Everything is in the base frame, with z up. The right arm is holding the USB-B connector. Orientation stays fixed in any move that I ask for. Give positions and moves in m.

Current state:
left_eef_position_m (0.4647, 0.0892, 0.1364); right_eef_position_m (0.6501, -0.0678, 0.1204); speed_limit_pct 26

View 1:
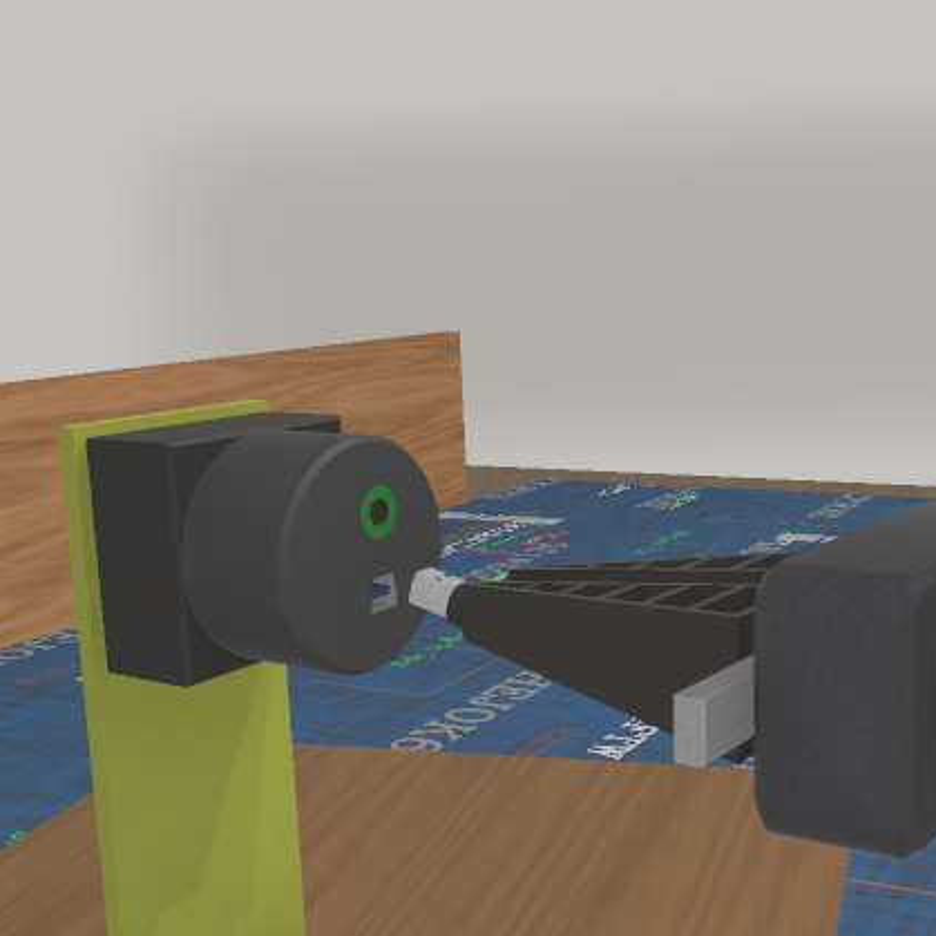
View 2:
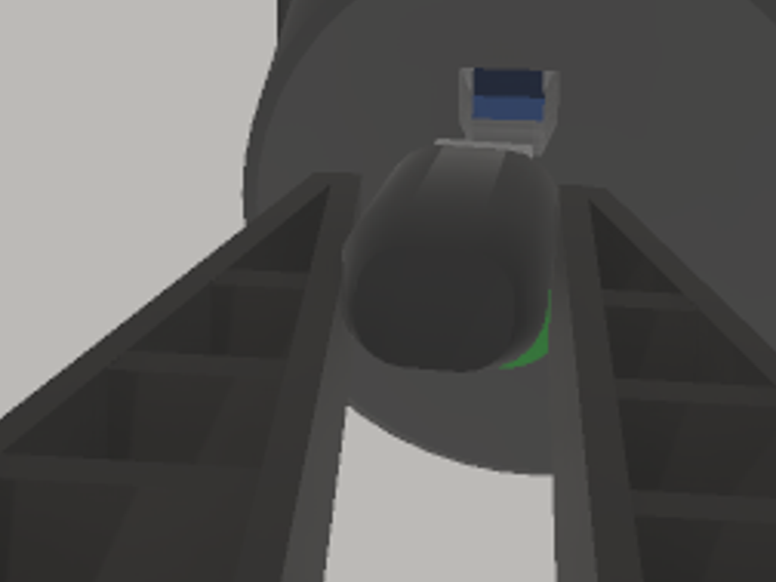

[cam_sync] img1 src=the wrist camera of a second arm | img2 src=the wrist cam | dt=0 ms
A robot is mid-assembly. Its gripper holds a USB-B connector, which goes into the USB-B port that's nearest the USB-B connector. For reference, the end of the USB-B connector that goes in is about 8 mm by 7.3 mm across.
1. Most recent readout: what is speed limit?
26%
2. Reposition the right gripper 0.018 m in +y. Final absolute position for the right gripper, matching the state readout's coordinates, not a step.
(0.6501, -0.0498, 0.1204)
